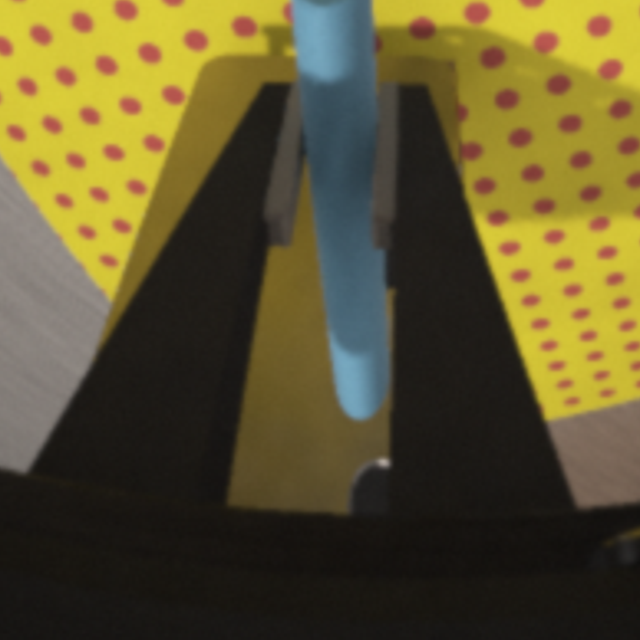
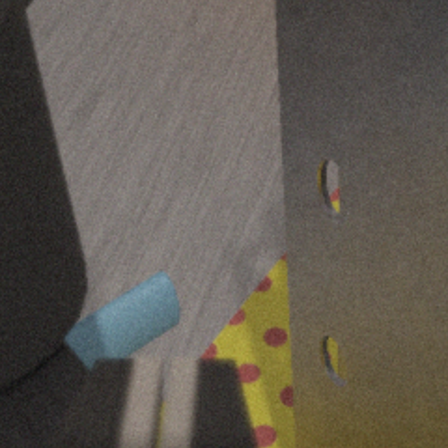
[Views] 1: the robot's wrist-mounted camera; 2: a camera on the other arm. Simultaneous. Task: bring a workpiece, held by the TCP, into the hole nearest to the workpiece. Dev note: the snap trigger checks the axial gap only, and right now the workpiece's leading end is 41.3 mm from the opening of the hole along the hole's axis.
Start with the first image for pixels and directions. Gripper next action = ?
It's lined up and straight, so slide it straight in.
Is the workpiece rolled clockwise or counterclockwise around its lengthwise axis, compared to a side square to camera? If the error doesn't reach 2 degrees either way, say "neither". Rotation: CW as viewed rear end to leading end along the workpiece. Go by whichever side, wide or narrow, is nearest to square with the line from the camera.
clockwise
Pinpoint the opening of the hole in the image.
[377, 502]
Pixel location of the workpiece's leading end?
[362, 375]
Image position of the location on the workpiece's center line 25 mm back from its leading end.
[351, 250]
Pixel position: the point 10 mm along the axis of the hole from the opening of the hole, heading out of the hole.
[375, 478]
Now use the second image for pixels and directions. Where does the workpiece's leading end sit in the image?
[170, 297]
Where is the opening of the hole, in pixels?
[333, 192]
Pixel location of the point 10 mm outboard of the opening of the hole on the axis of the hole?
[295, 215]
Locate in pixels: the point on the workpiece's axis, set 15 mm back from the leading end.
[103, 339]
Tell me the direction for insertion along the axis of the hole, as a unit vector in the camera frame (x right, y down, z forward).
[0.78, -0.45, 0.44]
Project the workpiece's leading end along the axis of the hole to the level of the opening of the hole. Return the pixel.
[334, 193]
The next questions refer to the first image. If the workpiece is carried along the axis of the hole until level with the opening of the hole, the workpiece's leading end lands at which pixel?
[374, 502]
